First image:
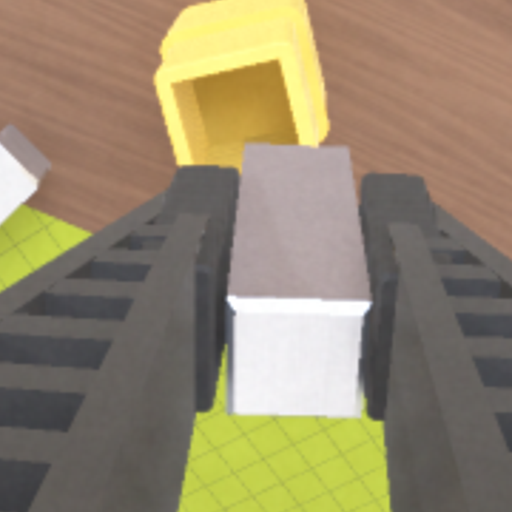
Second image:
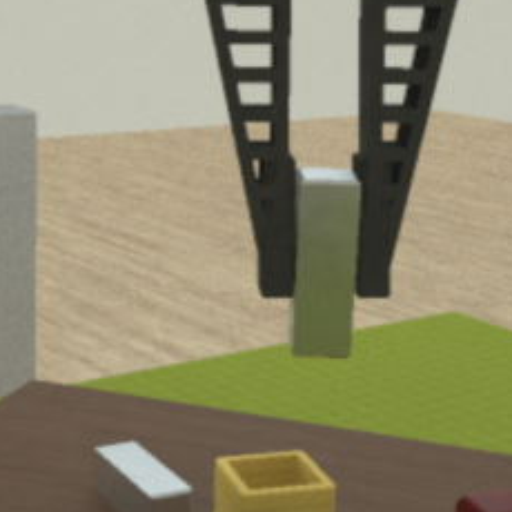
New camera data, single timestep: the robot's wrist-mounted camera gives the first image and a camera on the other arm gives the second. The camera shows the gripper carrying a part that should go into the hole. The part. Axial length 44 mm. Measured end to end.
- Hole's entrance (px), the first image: (238, 123)
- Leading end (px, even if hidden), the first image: (294, 190)
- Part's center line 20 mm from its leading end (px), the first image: (295, 256)
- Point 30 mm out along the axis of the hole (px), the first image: (225, 184)
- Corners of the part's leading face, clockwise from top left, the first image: (251, 147), (341, 150), (335, 231), (249, 228)
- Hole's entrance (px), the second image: (274, 471)
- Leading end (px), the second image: (318, 348)
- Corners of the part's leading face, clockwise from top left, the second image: (290, 339), (340, 340), (346, 358), (294, 356)
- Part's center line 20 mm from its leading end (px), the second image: (322, 269)
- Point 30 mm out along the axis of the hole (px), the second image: (278, 354)
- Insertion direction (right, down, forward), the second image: [-0.02, 0.99, 0.14]
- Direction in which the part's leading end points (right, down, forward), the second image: [-0.04, 0.98, 0.18]
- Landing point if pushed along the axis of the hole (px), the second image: (313, 471)
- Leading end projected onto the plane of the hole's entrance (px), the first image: (295, 124)
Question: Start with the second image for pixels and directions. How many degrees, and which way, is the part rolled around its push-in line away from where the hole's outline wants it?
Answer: 15° clockwise.
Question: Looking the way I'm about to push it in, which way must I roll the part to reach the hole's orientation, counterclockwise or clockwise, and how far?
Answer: Counterclockwise, 15°.
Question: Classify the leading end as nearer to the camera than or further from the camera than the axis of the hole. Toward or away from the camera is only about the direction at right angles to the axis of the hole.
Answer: Further
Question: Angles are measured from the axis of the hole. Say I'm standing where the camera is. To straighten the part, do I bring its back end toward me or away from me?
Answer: Away
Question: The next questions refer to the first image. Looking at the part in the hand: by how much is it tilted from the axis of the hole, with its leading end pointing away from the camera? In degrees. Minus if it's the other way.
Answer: -3
